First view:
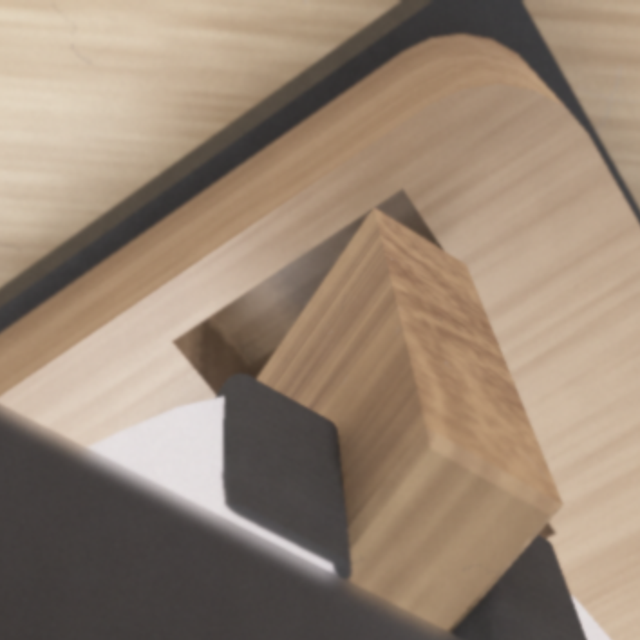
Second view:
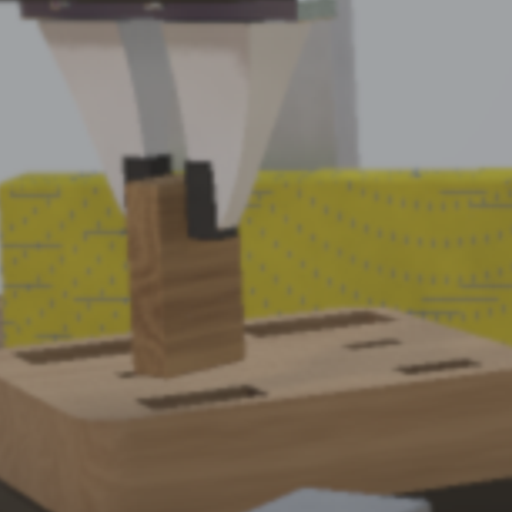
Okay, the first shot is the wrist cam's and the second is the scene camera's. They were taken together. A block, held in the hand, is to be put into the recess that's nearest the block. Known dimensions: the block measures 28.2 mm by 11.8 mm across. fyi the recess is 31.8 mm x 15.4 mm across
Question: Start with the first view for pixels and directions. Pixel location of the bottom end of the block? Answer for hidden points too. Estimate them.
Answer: (345, 338)
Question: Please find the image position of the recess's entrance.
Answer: (321, 318)
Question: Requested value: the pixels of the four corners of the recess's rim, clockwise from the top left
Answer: (171, 341), (402, 188), (474, 295), (248, 435)
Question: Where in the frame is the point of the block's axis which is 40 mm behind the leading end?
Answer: (372, 549)
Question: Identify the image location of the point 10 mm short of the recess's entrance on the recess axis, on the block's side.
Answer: (324, 355)
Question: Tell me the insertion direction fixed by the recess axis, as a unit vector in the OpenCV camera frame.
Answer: [-0.01, -0.49, 0.87]
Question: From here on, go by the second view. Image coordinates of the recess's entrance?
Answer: (201, 397)
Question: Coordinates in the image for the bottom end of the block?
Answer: (190, 368)
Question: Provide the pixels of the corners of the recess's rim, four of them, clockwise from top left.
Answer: (131, 399), (247, 384), (272, 395), (153, 410)
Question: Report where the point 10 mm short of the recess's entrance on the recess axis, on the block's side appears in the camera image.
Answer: (199, 357)
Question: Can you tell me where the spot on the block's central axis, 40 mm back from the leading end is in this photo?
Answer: (182, 209)
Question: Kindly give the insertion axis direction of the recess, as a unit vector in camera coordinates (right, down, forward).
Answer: [0.05, 1.00, 0.03]
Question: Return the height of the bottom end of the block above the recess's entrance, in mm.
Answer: 7.6 mm
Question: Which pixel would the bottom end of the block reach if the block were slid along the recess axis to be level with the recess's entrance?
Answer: (191, 398)
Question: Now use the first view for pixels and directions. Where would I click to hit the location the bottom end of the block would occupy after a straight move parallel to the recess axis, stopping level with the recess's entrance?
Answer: (341, 311)
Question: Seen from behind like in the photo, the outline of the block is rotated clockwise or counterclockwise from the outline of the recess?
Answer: counterclockwise
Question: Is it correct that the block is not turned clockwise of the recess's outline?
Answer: Yes
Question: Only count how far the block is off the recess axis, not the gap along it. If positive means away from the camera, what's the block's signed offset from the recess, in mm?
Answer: -0.6 mm
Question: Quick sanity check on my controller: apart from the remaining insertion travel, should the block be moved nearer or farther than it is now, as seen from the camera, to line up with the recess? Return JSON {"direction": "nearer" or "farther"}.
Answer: {"direction": "farther"}
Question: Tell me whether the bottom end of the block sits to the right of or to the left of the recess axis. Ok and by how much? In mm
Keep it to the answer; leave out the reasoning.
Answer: Right, 2.4 mm
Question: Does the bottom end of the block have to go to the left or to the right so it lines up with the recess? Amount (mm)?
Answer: Left, 2.4 mm
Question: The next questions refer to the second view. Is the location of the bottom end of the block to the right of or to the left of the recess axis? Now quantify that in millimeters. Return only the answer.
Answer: Left, 2.5 mm
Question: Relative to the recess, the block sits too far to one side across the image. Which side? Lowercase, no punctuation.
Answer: left
